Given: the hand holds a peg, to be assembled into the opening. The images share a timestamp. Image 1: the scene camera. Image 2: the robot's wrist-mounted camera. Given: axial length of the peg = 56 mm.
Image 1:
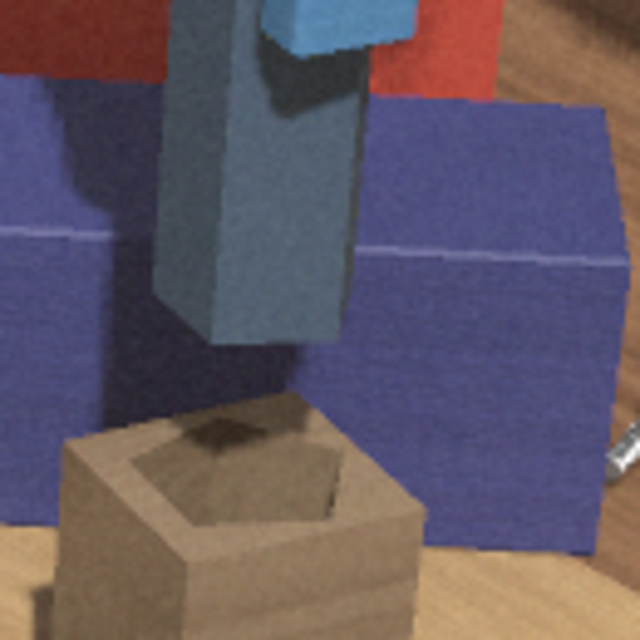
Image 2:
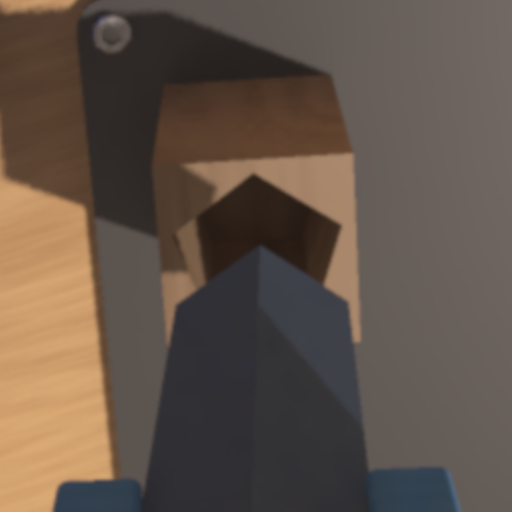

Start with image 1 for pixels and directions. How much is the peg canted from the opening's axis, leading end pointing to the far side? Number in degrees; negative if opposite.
-3
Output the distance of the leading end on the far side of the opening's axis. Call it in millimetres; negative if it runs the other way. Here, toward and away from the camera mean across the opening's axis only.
0.1
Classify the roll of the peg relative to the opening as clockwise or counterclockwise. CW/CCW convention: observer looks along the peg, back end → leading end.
Clockwise
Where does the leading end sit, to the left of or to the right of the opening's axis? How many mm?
0.1 mm right
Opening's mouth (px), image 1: (243, 474)
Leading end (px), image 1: (258, 304)
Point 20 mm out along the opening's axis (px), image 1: (257, 297)
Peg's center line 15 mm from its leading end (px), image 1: (269, 163)
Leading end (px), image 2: (262, 328)
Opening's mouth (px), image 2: (258, 255)
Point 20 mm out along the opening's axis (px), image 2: (263, 333)
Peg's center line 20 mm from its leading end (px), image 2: (260, 426)
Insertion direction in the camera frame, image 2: [-0.02, -0.26, 0.96]
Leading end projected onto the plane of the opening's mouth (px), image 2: (258, 254)
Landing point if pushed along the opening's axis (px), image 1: (244, 474)
